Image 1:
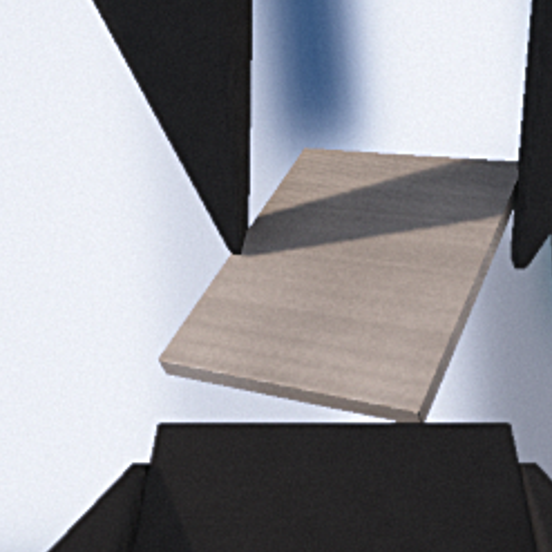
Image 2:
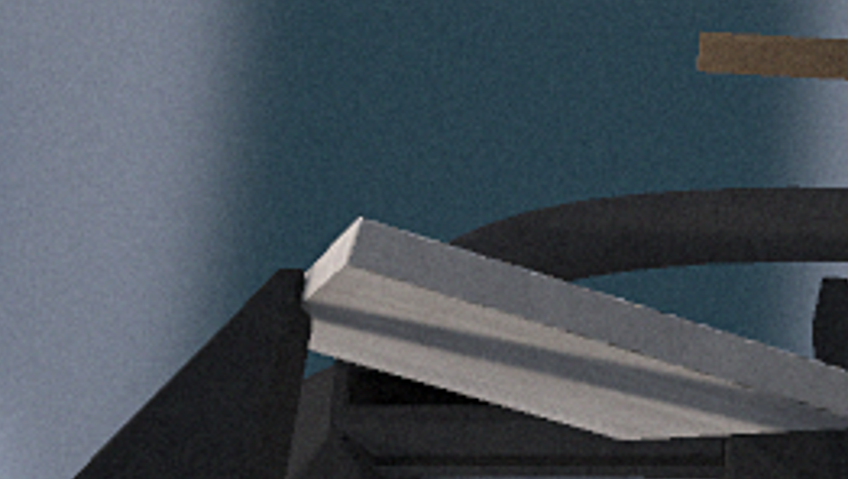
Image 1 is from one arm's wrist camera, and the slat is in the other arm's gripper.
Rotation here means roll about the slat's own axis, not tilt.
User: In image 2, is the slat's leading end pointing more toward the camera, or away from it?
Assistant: away
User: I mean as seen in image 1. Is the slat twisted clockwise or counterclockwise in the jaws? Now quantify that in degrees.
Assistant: counterclockwise, 13.2°
